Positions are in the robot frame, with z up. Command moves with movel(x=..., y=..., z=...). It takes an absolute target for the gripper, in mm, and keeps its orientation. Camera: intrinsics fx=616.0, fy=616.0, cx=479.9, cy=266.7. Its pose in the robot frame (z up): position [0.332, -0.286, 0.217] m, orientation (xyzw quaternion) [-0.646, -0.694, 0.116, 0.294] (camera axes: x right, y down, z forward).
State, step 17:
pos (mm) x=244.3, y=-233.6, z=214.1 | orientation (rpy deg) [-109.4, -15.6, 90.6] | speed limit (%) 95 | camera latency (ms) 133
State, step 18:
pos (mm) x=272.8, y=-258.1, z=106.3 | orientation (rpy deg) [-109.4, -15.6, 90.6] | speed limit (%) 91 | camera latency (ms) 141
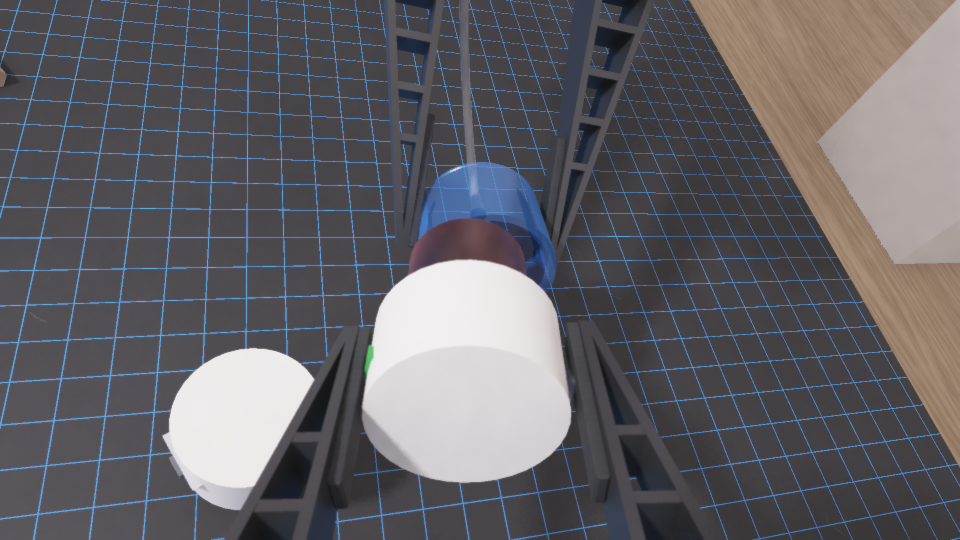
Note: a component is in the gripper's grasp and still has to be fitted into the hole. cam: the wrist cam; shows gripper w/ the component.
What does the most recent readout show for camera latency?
141 ms
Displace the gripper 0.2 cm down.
movel(x=272.8, y=-258.1, z=104.3)
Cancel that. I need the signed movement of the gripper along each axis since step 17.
x=28.5, y=-24.5, z=-107.8
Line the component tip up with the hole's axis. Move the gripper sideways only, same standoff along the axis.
movel(x=274.3, y=-251.1, z=102.2)
